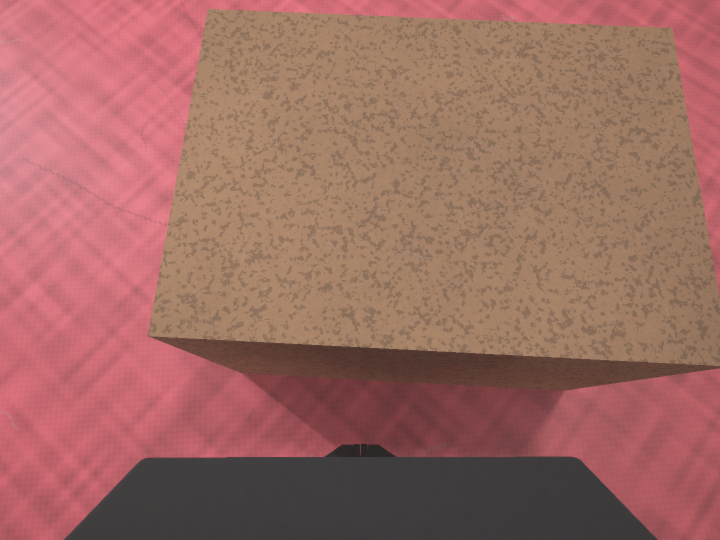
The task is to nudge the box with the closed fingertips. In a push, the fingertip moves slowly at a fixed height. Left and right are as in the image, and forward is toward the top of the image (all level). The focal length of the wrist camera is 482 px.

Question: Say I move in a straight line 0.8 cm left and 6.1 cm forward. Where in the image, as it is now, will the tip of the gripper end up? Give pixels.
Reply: (337, 261)

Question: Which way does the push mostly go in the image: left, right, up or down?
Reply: up

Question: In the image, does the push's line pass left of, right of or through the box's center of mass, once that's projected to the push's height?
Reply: Left of it

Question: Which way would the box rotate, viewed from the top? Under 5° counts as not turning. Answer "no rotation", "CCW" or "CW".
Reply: CW
